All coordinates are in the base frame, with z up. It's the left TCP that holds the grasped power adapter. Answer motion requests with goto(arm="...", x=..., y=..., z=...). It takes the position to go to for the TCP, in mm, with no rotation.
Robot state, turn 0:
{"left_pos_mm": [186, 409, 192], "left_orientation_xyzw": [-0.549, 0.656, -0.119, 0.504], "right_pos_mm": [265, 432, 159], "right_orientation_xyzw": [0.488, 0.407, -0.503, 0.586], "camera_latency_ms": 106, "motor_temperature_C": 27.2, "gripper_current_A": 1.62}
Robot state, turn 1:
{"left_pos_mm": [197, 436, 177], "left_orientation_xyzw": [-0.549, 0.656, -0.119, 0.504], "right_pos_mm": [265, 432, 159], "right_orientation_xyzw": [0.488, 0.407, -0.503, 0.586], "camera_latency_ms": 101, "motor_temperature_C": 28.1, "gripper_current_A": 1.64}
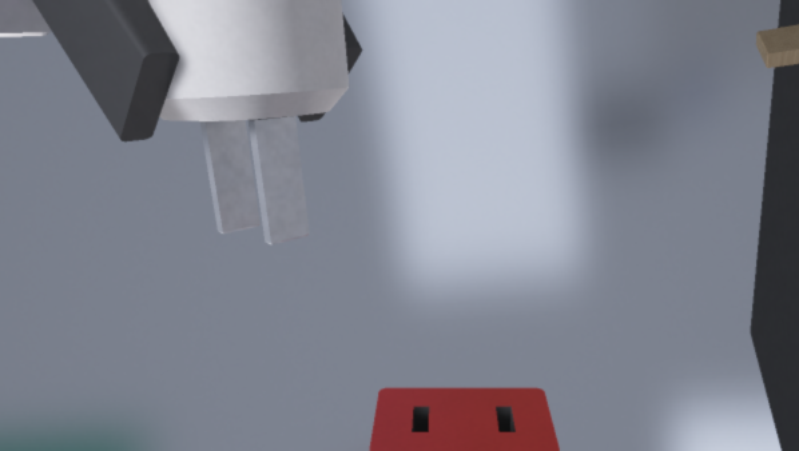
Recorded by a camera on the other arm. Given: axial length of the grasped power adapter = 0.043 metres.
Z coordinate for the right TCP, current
159 mm
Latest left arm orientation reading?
[-0.549, 0.656, -0.119, 0.504]
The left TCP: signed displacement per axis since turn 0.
[11, 27, -15]
